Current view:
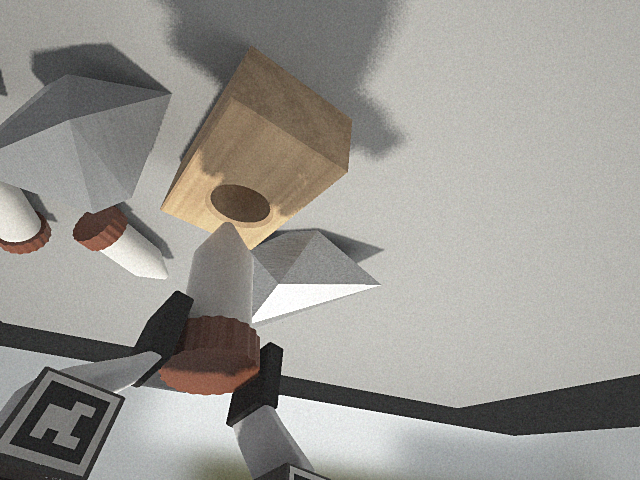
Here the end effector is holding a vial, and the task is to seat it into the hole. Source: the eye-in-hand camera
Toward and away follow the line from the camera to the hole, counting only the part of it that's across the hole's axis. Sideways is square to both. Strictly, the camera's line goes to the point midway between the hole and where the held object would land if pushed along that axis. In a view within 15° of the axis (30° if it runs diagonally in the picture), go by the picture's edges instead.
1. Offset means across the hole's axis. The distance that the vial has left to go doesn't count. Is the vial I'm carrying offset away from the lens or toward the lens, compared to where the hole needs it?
It's offset away from the lens.

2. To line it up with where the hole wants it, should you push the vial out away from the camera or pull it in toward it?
Pull in

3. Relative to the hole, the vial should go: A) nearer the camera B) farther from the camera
A

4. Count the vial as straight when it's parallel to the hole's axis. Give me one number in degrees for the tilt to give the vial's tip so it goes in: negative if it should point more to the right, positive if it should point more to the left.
-7°

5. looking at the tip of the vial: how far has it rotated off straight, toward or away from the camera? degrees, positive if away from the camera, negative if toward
+17°

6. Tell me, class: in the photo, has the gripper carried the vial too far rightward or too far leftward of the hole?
It has carried it too far leftward.
